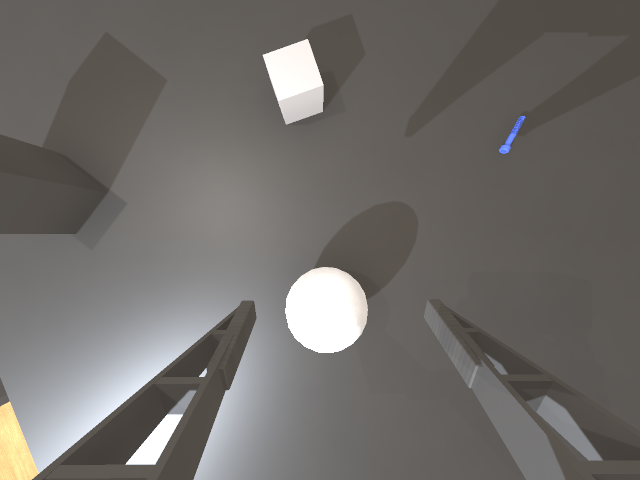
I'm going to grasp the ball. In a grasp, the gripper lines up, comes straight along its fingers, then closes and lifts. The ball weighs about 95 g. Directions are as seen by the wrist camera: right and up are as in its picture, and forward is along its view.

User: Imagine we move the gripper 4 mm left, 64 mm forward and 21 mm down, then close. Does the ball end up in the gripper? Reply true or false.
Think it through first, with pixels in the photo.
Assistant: Open fingertips: (274, 310) and (380, 309)
Their height above the table: 42 mm
Way in: clear.
The fingers overlap it by 26 mm from their tips.
Width at the pads: 64 mm
Once gripped, the pads press on it about 10° from head-on.
Weight: about 95 g
Center of mass: (326, 307)
The pads can hold that.
Answer: true
